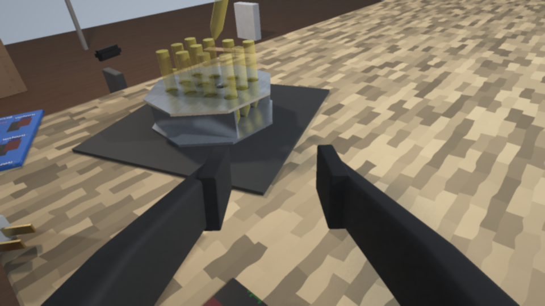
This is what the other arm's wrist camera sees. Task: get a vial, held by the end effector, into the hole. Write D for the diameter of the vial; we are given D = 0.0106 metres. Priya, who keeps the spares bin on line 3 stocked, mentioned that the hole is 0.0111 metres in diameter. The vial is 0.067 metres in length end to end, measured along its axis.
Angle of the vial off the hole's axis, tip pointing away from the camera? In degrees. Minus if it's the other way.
-4
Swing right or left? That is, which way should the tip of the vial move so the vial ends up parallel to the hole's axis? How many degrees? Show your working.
Tip at (214, 39)
30 mm back along its center line: (221, 2)
If it were straight, that would be at (208, 1)
The difference has a component of 12.7 px right
At about 1.22 px/mm, that's 12.7 / 1.22 = 10.4 mm
Its top leans asin(10.4 / 30) = 20° that way, so its tip points left
Final answer: 20° right
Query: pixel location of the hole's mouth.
(222, 85)
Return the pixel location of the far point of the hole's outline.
(221, 83)
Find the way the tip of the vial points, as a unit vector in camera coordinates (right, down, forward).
[-0.27, 0.86, 0.42]
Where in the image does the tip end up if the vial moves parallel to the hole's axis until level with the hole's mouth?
(221, 87)
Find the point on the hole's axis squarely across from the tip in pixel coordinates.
(214, 38)
